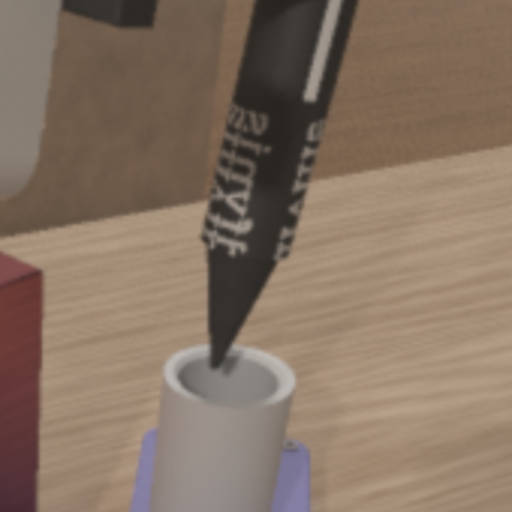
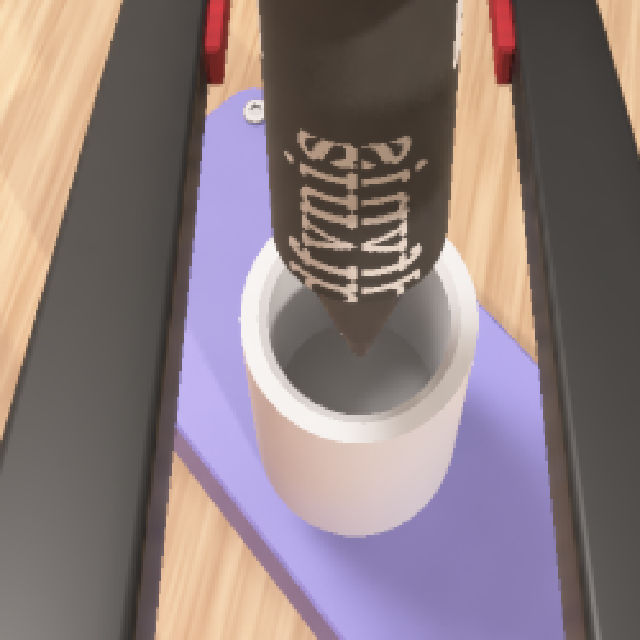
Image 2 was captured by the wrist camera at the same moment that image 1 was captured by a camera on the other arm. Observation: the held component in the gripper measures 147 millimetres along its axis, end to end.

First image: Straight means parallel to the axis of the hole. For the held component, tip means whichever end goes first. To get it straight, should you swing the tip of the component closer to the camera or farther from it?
farther

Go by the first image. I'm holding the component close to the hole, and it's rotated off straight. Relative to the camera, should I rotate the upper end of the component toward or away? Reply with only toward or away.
toward

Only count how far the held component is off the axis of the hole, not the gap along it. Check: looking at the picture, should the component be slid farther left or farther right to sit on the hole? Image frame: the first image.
Farther right

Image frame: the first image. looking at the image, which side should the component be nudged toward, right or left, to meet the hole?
right

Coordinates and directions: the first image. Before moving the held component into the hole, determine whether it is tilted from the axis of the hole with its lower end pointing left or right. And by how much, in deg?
6° left

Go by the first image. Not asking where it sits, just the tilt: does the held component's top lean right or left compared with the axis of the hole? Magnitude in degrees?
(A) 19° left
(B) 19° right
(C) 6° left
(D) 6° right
D

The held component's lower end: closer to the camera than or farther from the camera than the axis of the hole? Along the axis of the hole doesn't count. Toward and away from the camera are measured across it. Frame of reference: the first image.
Closer
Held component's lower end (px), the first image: (214, 368)
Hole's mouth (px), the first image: (229, 374)
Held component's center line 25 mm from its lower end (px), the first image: (242, 254)
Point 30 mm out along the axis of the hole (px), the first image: (247, 244)
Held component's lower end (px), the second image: (359, 349)
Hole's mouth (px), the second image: (359, 313)
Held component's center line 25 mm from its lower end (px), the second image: (359, 229)
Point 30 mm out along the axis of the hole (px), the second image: (362, 213)
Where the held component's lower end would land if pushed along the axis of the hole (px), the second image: (359, 358)
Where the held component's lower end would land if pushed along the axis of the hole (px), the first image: (212, 381)

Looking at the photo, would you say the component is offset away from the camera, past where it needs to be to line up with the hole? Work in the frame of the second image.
No

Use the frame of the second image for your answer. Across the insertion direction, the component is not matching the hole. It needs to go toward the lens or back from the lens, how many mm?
Back from the lens, 5.1 mm.
